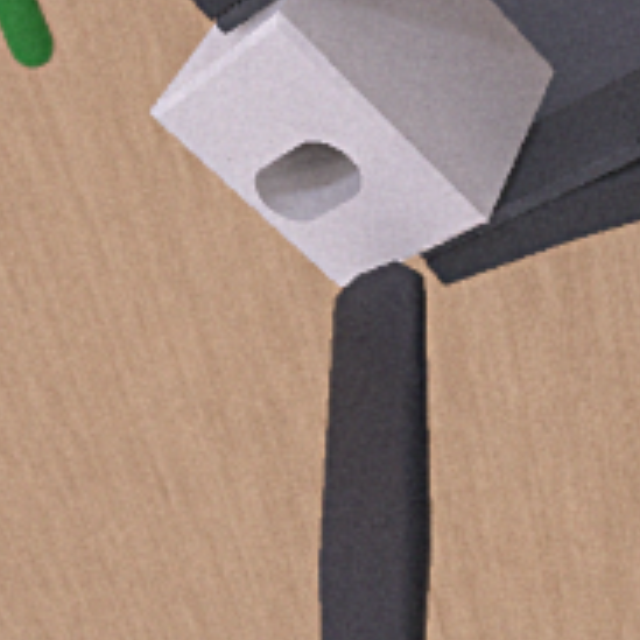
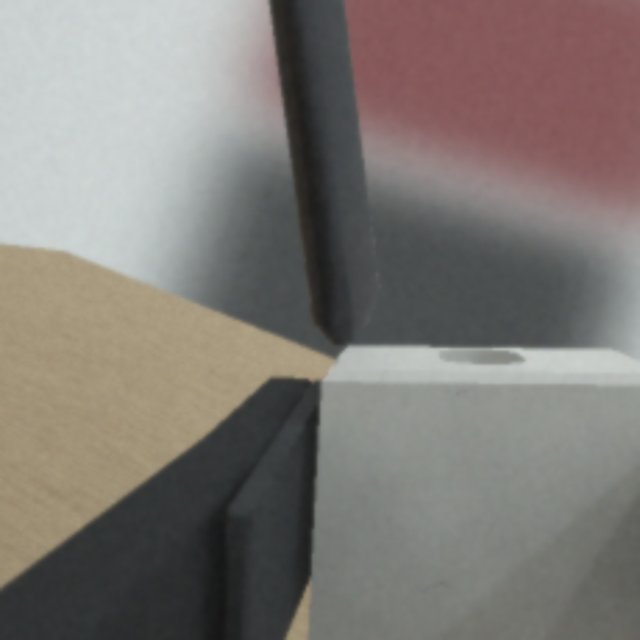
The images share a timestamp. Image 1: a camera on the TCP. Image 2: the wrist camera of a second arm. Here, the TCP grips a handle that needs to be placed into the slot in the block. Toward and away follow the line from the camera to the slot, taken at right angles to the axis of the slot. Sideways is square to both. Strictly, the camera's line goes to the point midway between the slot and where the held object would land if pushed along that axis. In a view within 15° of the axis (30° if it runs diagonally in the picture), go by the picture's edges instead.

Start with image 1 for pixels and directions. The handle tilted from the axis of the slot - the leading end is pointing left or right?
Left
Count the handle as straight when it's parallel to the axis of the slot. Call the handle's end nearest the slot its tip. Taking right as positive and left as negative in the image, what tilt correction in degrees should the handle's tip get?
15°
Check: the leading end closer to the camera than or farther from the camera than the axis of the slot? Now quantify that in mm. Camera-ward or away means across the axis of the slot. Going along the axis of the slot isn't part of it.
Farther, 7 mm
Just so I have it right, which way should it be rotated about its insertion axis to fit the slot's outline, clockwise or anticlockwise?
Anticlockwise
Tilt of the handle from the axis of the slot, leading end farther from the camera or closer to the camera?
Farther
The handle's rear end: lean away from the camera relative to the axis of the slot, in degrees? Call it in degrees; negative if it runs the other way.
-15
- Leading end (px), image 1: (379, 275)
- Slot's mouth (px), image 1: (307, 183)
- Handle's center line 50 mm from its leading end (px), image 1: (375, 538)
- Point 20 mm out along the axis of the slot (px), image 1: (251, 278)
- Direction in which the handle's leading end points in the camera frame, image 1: [-0.01, -0.66, 0.75]
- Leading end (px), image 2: (350, 330)
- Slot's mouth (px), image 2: (480, 356)
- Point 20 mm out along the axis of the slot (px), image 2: (484, 208)
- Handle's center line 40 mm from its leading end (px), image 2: (313, 39)
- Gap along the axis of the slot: 3 mm
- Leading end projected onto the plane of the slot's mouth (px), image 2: (349, 353)
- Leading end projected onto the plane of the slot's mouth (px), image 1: (386, 261)
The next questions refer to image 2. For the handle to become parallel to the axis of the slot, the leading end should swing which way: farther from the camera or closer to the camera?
Closer
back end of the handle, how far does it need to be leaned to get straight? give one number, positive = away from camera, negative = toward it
+20°
